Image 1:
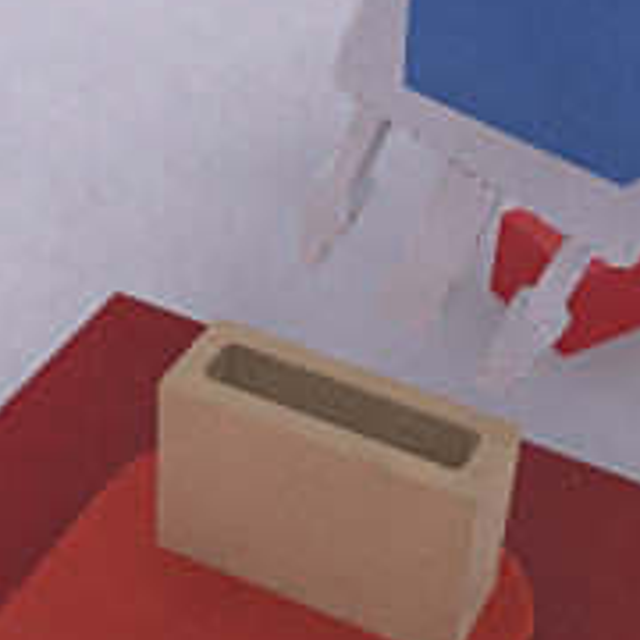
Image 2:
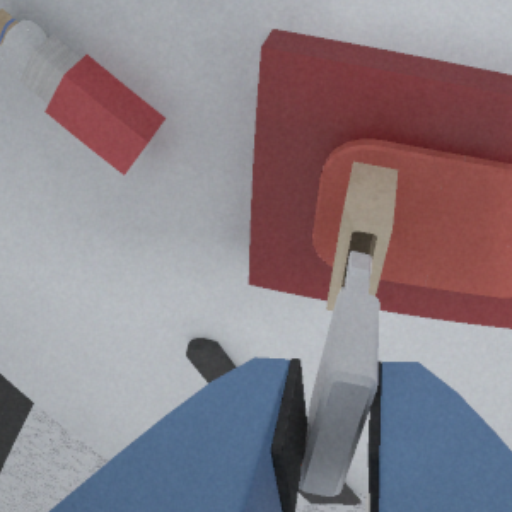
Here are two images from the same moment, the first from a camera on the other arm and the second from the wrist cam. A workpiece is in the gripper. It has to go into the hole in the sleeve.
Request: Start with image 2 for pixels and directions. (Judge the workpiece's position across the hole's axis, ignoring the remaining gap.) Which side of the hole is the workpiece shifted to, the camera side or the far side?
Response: The camera side, 5 mm.

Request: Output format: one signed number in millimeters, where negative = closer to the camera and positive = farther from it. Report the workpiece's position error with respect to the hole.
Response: -5

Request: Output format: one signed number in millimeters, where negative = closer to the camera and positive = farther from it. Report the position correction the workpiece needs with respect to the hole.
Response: 5

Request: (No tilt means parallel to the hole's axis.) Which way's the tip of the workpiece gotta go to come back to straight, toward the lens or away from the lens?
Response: Toward

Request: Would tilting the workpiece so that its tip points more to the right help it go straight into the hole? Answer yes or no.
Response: yes

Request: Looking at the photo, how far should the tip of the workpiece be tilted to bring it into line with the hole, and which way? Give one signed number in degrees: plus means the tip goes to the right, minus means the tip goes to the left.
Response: 2°

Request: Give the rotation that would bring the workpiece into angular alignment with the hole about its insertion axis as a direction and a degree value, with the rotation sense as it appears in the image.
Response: anticlockwise 3 deg

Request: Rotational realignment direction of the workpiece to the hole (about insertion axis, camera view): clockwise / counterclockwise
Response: counterclockwise

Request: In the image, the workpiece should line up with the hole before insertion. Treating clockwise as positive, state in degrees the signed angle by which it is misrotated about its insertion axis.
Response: +3°

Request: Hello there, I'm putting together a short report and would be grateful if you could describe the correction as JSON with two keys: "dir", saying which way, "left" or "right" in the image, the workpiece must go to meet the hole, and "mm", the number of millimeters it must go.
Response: {"dir": "right", "mm": 1}

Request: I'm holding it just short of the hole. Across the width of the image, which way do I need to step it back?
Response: To the right.

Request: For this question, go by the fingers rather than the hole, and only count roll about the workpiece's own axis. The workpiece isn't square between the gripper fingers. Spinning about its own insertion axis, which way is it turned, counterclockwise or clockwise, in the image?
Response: clockwise
